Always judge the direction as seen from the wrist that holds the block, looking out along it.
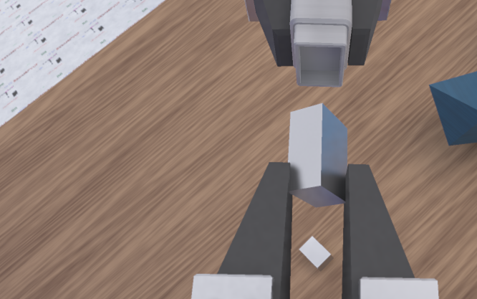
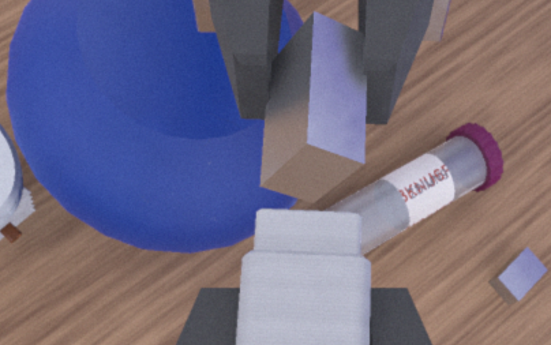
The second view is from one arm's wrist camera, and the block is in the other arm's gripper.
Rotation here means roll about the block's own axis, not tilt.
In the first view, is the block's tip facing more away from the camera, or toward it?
Away
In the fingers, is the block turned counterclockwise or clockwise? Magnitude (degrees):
Counterclockwise, 29.7 deg
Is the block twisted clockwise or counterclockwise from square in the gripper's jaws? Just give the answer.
Counterclockwise
